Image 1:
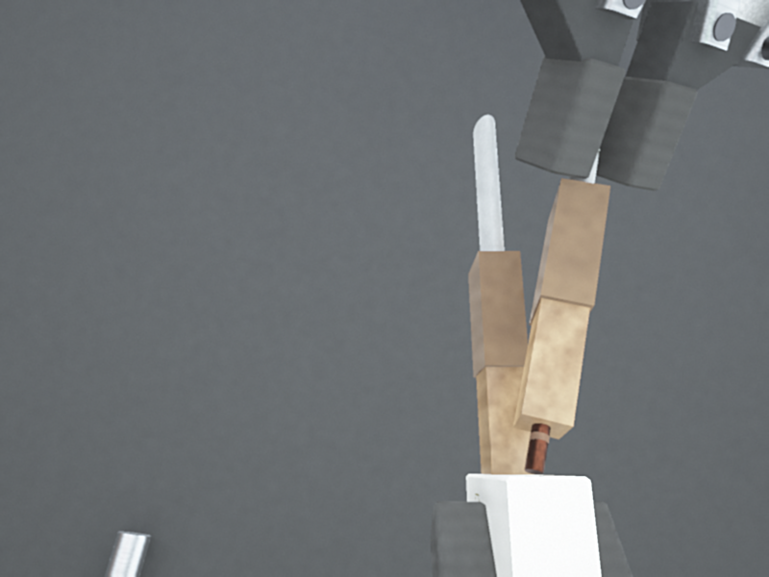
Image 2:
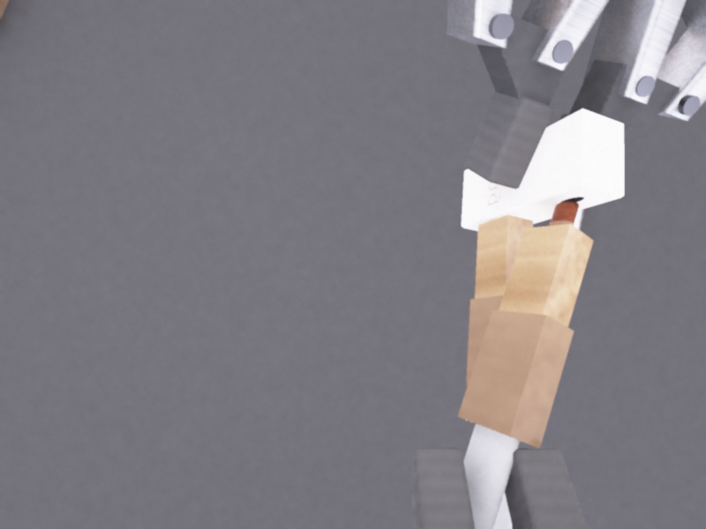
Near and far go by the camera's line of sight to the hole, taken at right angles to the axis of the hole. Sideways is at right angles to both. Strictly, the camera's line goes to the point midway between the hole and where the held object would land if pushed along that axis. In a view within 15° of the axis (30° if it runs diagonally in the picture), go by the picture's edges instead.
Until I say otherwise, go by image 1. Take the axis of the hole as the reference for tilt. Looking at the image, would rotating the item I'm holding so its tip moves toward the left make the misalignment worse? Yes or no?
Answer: Yes

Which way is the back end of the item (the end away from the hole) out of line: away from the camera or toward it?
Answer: Away from the camera

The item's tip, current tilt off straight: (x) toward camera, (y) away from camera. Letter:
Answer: x

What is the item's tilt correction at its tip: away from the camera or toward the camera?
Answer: The tip needs 8° away from the camera.

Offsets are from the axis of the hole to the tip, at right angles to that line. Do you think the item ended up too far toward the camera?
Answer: No

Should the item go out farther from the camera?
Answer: No
